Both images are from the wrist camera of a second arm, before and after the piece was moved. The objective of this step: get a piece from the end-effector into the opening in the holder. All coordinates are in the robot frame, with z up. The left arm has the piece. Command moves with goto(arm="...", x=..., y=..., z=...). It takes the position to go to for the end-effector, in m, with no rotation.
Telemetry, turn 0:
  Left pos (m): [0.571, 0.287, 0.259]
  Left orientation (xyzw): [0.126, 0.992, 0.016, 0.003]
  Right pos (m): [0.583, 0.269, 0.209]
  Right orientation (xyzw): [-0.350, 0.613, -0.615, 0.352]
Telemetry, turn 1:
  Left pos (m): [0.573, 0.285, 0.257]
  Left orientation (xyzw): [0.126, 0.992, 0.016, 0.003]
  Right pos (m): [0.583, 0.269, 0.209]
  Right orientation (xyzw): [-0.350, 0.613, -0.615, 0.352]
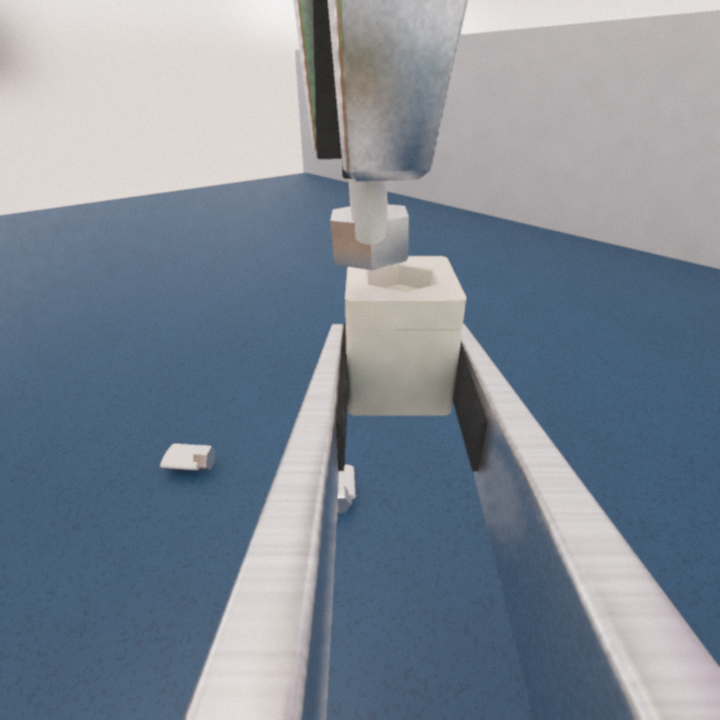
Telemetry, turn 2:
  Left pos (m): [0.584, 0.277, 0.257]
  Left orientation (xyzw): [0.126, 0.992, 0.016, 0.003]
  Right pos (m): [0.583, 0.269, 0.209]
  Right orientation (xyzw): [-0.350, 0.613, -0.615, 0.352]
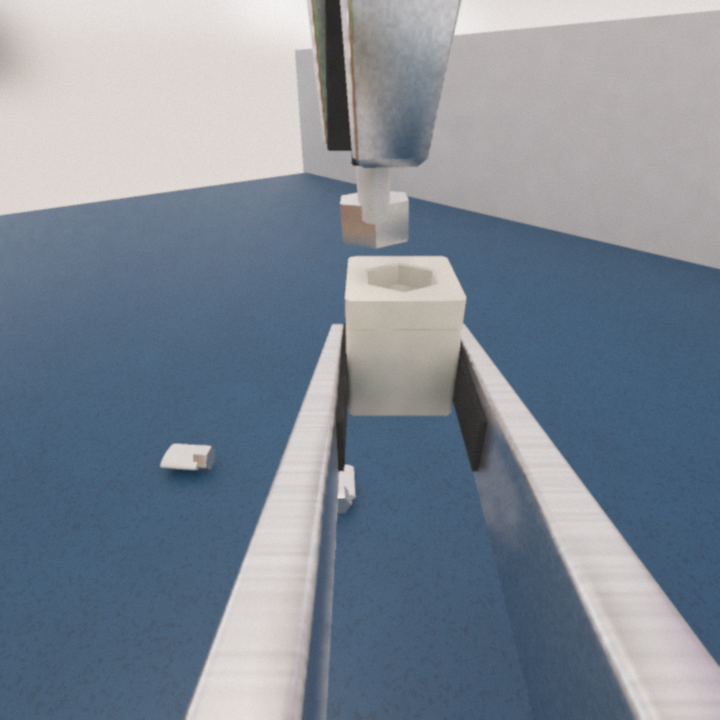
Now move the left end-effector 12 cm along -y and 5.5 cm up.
goto(arm="left", x=0.584, y=0.157, z=0.312)
